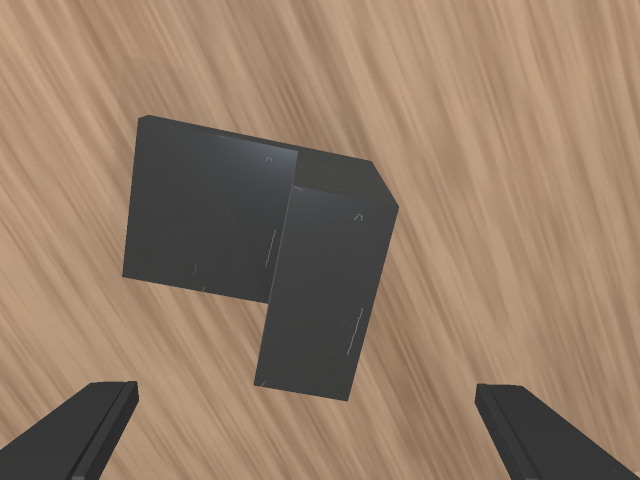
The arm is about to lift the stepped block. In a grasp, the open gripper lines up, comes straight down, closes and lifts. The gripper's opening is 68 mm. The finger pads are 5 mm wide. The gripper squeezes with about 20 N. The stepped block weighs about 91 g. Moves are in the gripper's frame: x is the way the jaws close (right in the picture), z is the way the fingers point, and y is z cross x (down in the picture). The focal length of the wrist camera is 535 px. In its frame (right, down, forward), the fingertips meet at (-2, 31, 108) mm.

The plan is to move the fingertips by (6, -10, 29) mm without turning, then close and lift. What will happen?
It's held firmly, and lifts cleanly.

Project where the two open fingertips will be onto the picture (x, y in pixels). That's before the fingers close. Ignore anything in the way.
(196, 286) and (471, 289)

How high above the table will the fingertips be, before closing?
52 mm

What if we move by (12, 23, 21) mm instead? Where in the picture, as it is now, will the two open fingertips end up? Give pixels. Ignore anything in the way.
(221, 419) and (489, 420)

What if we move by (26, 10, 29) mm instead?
(275, 360) and (536, 362)

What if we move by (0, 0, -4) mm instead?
(132, 402) and (480, 404)

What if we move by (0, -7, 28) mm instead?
(171, 299) and (445, 302)

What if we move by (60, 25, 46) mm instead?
(393, 373) and (617, 374)

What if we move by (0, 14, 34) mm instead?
(182, 360) and (433, 362)

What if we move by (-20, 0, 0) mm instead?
(36, 389) and (374, 391)
